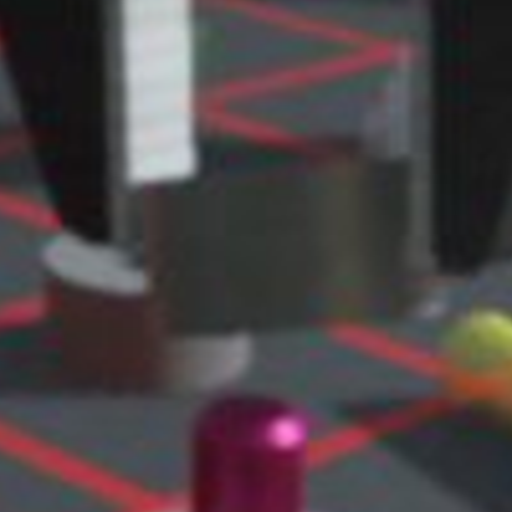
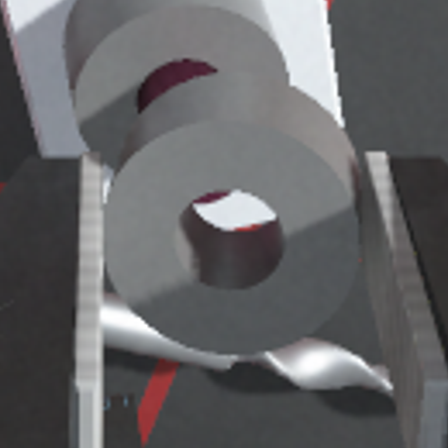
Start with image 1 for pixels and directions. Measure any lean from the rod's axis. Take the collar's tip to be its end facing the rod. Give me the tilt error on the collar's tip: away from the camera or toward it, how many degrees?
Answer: Toward the camera, 18°
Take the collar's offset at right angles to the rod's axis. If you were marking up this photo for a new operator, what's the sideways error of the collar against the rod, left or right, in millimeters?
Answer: Right, 3.4 mm
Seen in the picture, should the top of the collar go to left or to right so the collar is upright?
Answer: right
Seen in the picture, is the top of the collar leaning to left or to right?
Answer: left
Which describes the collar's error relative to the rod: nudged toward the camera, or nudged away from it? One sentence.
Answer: It's nudged away from the camera.
